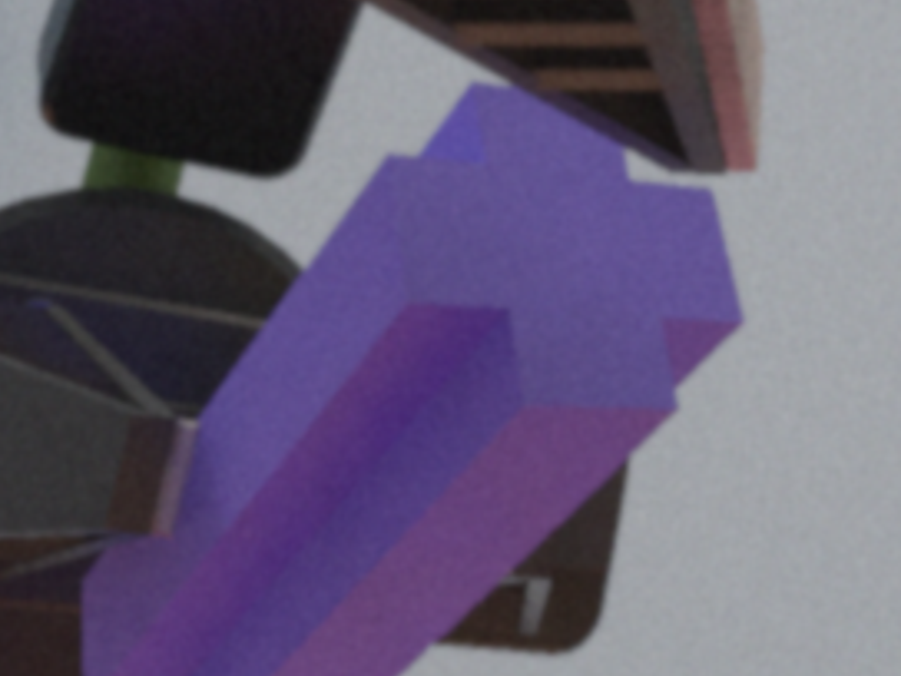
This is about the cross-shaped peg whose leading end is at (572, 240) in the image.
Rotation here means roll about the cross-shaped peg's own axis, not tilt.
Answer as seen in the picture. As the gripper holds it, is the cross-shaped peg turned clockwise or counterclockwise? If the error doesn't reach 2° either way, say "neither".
counterclockwise

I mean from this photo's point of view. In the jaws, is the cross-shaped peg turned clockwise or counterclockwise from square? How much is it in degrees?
8° counterclockwise

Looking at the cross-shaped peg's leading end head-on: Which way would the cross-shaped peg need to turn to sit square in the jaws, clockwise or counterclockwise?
clockwise

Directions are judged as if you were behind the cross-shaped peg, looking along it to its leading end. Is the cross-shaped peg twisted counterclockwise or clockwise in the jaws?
clockwise
